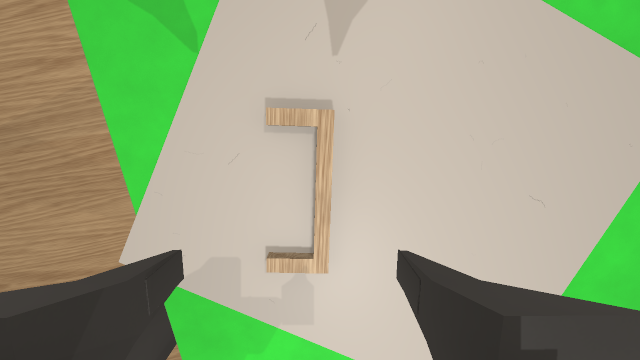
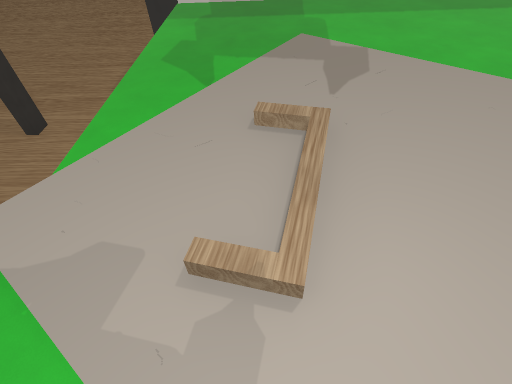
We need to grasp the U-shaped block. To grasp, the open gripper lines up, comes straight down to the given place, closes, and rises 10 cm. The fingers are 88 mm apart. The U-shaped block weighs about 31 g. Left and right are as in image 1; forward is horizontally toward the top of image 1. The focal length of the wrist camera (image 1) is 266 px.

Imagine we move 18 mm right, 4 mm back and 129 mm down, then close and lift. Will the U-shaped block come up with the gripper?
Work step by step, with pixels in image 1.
Open fingertips: (275, 198) and (373, 199)
Their height above the table: 29 mm
Way in: clear.
Between the pads: nothing. They close 15 mm short of it.
Answer: No.

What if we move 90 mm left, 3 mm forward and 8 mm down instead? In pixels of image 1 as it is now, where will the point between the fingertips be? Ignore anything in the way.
(85, 250)

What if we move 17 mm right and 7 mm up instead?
(332, 272)
